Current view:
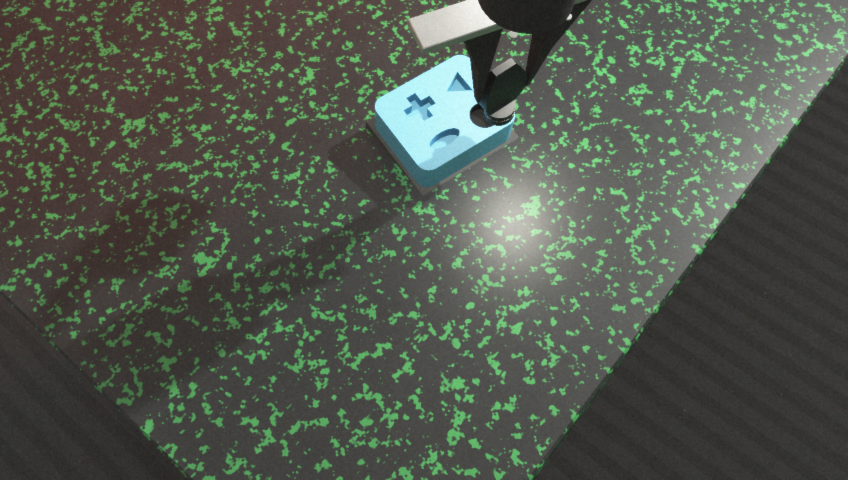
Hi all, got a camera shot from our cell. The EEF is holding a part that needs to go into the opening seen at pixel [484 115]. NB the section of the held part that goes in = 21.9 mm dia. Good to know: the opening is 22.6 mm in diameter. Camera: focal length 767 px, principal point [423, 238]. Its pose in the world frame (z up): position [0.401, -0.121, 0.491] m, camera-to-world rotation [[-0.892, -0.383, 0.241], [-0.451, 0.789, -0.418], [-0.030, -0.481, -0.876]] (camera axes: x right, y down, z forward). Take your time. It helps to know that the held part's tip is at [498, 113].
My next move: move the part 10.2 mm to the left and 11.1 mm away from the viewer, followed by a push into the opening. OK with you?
No. Swing the part's rear end 3.9° to the right and 4.2° away from the viewer, pivoting on its leading end. Then make that move, and slide it straight in.
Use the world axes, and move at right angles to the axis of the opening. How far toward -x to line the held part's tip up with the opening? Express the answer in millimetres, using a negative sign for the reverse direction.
-12.4
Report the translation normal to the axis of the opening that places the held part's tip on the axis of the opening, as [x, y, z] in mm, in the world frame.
[12.4, -8.2, 1.9]
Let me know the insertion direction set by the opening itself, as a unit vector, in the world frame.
[0.11, -0.06, -0.99]
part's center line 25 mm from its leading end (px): [500, 95]
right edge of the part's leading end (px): [513, 115]
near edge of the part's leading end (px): [496, 125]
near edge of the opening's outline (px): [481, 127]
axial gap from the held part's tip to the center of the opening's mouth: 23.7 mm
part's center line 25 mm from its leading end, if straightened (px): [503, 93]
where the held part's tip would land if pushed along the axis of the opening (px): [494, 130]
